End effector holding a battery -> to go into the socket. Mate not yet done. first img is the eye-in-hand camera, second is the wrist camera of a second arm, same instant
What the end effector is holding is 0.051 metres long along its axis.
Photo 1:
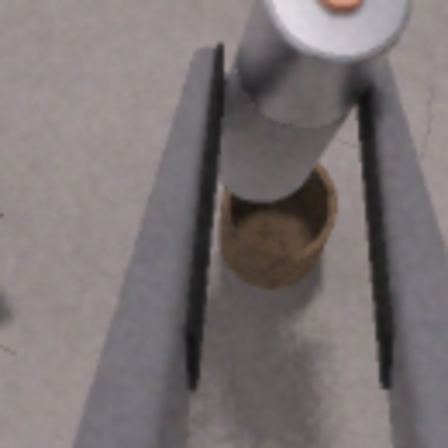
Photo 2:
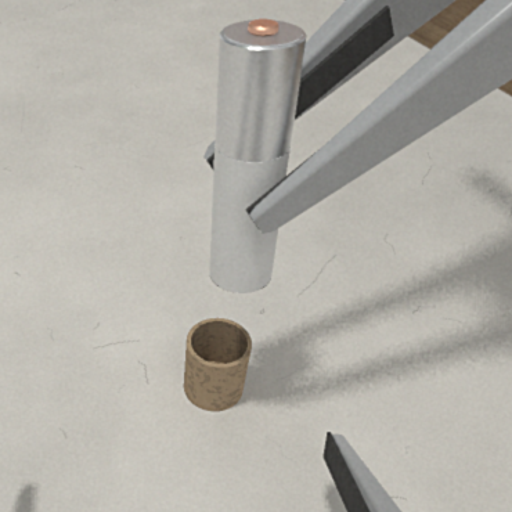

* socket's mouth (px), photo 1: (279, 203)
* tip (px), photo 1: (260, 149)
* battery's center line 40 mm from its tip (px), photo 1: (318, 31)
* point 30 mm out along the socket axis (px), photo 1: (296, 144)
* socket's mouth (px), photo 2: (219, 341)
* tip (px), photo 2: (240, 274)
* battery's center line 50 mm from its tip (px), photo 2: (262, 31)
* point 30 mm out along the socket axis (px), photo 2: (230, 257)
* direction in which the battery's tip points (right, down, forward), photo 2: [0.02, 0.67, 0.74]
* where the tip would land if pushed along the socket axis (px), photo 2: (228, 353)
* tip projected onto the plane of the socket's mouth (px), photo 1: (250, 204)
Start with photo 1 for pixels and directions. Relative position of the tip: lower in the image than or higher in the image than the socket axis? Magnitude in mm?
lower, 0.3 mm
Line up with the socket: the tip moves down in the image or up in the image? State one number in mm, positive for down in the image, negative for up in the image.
-0.3
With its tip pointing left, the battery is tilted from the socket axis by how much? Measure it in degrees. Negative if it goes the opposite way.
+5
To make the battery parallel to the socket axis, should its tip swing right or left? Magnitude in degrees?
right, 5°
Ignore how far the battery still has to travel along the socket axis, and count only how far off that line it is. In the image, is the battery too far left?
Yes
